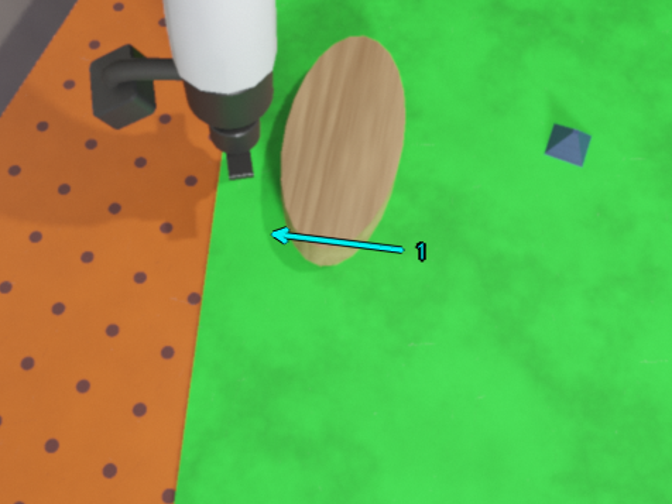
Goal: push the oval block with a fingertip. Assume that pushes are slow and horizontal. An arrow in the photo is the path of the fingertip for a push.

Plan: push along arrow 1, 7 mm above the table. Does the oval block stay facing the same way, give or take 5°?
No
